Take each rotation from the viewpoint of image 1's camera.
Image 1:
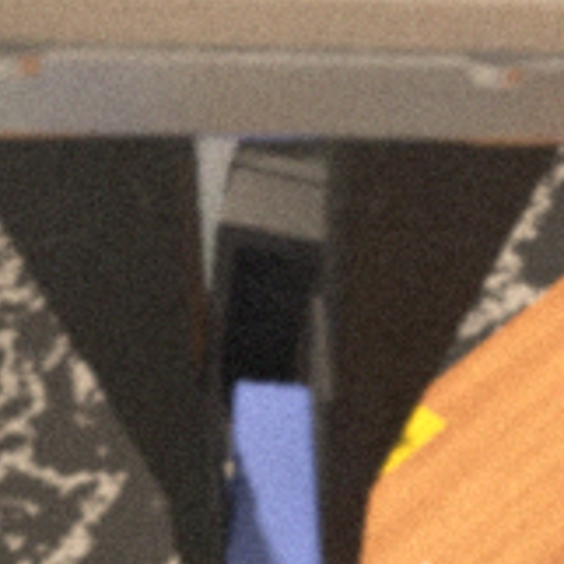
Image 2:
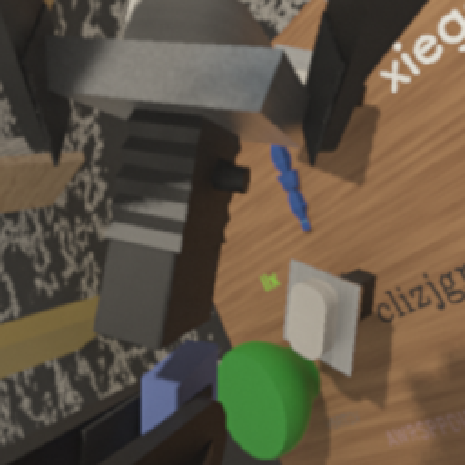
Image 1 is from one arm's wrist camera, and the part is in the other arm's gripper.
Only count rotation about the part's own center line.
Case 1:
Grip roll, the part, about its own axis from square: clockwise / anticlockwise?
Anticlockwise
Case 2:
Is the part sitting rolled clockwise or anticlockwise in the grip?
Anticlockwise
